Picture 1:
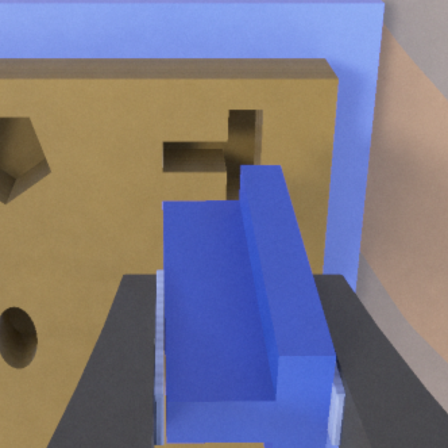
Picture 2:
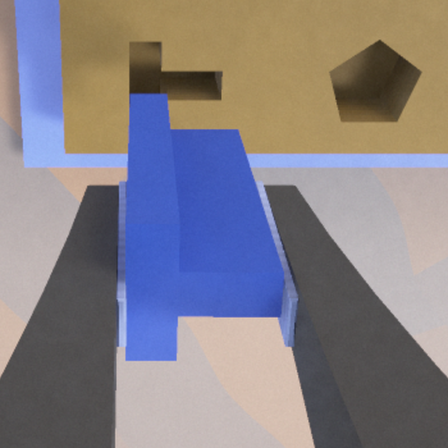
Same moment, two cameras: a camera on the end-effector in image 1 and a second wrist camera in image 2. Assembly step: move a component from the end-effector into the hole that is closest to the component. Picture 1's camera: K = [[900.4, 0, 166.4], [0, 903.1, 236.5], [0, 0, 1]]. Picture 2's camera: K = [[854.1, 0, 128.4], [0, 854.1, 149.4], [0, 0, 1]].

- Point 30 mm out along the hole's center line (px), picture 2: x=184, y=150
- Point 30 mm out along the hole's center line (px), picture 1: x=220, y=223
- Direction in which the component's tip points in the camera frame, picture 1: [-0.01, -0.49, 0.87]
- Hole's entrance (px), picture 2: x=175, y=86
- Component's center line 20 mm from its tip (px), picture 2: x=190, y=194
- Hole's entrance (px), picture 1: x=212, y=157
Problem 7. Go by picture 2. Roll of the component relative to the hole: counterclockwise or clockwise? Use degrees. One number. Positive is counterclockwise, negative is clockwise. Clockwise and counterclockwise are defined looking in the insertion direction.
0.0
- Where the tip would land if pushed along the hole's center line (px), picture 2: x=175, y=86
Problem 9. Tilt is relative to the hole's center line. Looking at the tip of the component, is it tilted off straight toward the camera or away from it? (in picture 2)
Away
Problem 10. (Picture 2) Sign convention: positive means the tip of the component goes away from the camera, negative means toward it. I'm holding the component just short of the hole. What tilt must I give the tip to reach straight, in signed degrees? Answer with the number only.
-4.1
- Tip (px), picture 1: x=220, y=217
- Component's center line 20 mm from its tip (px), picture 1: x=229, y=285
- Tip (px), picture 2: x=183, y=145
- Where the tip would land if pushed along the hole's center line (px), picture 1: x=212, y=156
